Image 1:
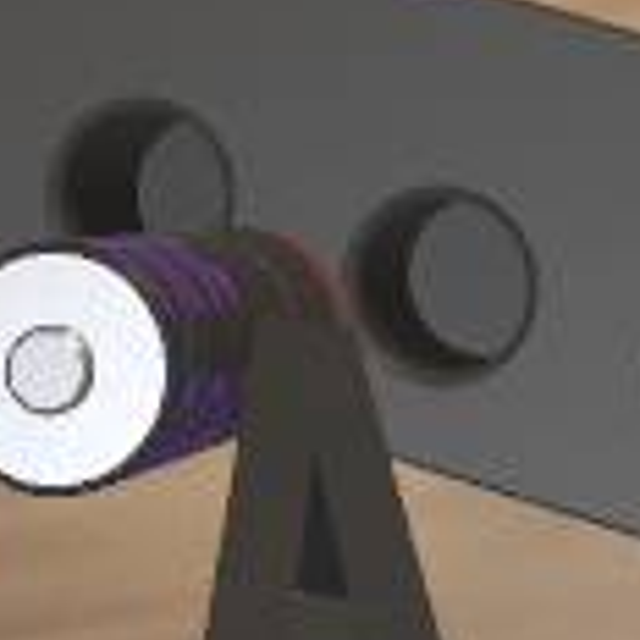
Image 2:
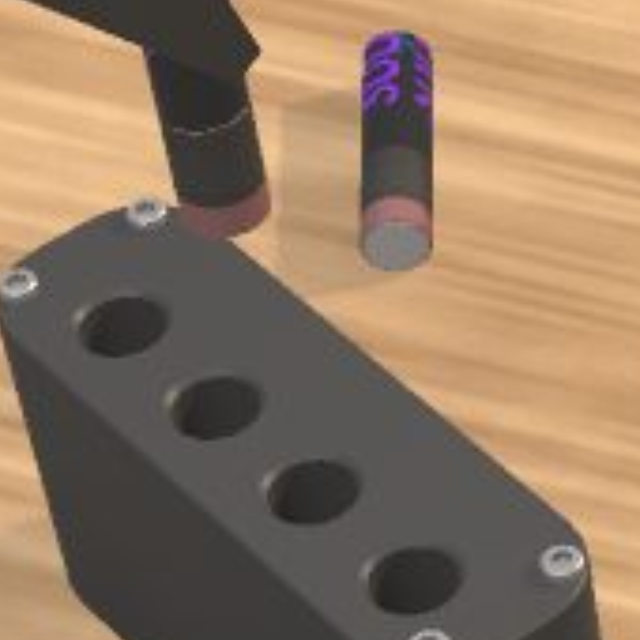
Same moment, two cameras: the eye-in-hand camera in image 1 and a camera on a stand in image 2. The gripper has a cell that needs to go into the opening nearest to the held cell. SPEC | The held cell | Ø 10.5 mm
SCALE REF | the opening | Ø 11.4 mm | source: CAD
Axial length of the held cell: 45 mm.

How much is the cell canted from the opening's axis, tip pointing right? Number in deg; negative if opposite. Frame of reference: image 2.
0
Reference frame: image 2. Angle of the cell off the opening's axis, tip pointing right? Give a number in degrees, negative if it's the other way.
0
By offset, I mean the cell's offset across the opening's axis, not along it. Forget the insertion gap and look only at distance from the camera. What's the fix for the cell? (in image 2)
Move it toward the camera.
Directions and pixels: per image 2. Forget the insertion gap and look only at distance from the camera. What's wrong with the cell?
Too far from the camera.
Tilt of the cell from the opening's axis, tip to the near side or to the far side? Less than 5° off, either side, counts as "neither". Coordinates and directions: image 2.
neither
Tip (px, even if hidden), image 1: (255, 324)
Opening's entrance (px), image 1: (439, 286)
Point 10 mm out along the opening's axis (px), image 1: (416, 291)
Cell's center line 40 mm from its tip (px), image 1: (76, 364)
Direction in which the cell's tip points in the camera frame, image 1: [0.20, 0.13, 0.97]
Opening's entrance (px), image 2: (311, 488)
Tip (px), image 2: (226, 210)
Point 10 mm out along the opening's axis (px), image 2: (299, 430)
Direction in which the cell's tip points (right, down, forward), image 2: [0.01, 0.72, 0.70]
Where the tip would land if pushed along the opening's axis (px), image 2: (286, 481)
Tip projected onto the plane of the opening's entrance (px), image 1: (386, 296)
